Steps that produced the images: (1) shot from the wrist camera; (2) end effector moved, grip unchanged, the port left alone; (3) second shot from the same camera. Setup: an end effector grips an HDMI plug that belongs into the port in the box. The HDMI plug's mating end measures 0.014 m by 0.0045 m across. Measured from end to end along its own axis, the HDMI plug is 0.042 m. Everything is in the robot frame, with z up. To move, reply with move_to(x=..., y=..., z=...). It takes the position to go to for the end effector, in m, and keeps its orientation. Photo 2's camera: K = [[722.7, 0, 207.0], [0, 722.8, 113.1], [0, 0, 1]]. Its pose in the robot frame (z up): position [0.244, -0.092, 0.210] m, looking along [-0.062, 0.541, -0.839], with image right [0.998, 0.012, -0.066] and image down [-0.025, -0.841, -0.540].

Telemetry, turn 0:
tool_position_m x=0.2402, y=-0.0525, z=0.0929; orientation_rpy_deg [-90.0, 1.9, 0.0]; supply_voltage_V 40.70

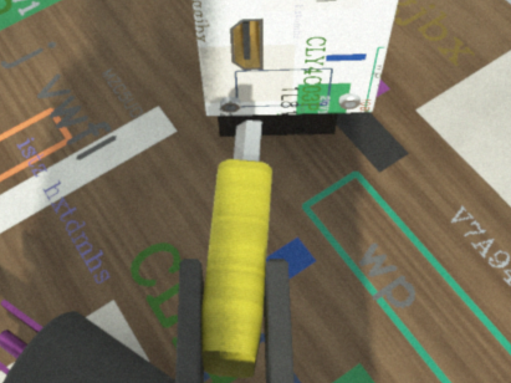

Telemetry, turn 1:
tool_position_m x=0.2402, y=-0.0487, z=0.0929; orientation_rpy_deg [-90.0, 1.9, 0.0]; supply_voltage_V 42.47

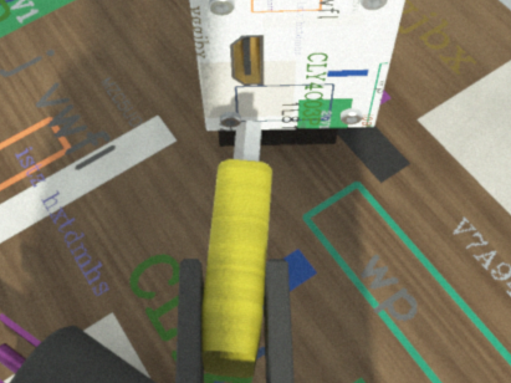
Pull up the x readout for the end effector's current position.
0.2402
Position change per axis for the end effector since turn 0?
x=0.0000, y=0.0038, z=0.0000
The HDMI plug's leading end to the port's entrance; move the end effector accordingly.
move_to(x=0.2403, y=-0.0368, z=0.1019)
